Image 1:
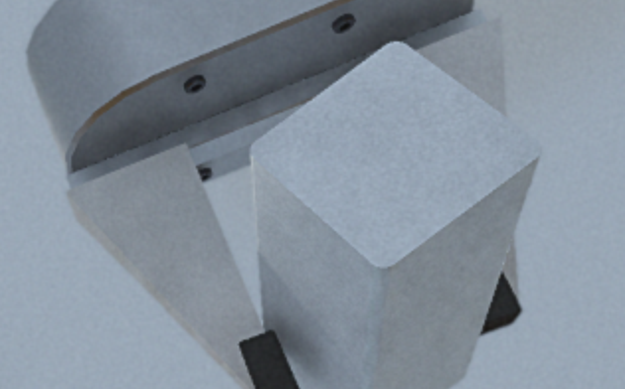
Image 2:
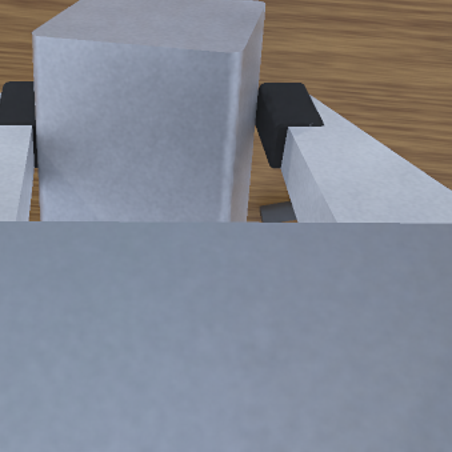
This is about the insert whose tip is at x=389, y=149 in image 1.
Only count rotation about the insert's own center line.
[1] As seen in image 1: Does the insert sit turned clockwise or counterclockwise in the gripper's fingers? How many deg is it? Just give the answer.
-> Counterclockwise, 18 deg
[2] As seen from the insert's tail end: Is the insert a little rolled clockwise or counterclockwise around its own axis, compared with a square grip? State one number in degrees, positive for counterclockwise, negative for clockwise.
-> -18
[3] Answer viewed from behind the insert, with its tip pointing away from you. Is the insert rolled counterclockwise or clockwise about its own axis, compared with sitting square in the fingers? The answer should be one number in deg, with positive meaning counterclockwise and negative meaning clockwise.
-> -18
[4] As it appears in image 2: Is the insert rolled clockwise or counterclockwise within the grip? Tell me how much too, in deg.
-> Clockwise, 18 deg
